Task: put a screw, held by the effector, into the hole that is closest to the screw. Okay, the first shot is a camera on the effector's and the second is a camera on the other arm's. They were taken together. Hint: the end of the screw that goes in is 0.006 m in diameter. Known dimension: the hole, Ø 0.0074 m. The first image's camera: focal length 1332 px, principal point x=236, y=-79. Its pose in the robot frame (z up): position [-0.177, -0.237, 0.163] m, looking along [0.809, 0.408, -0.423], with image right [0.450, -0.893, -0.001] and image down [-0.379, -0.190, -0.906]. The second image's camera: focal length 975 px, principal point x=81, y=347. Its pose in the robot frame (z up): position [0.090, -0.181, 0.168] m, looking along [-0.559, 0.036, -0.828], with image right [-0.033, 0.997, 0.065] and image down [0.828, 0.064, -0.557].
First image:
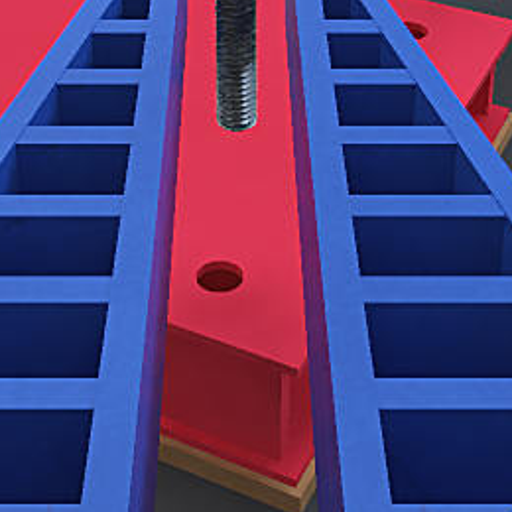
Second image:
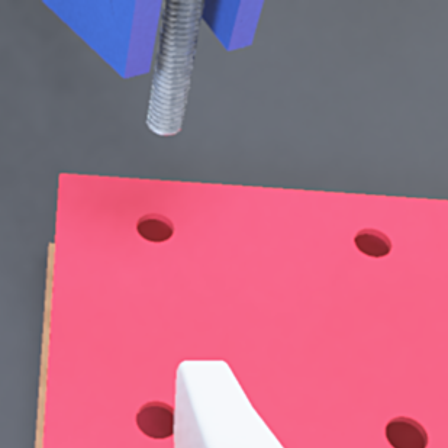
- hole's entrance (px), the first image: x=219, y=276
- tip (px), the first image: x=236, y=120
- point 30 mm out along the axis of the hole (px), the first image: x=218, y=111
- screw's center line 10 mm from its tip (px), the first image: x=236, y=62
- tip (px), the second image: x=164, y=124
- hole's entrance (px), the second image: x=155, y=227
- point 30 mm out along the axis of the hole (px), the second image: x=178, y=108
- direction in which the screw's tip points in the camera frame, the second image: [-0.05, 0.58, 0.81]
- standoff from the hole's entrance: 28.0 mm
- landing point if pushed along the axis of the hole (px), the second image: x=144, y=233
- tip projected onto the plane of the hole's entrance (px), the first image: x=236, y=274
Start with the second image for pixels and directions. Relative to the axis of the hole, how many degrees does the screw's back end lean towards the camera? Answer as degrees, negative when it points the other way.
-2
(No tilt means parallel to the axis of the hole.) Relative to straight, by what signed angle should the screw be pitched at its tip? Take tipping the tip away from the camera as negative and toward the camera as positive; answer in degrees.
-2°
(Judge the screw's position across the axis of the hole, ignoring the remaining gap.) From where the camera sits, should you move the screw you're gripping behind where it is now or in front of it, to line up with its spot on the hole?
Behind
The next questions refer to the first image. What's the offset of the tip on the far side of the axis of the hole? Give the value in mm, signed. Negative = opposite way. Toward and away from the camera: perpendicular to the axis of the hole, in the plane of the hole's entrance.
+0.5
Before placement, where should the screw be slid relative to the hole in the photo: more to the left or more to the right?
It should be slid more to the left.
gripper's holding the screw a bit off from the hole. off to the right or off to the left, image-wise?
to the right
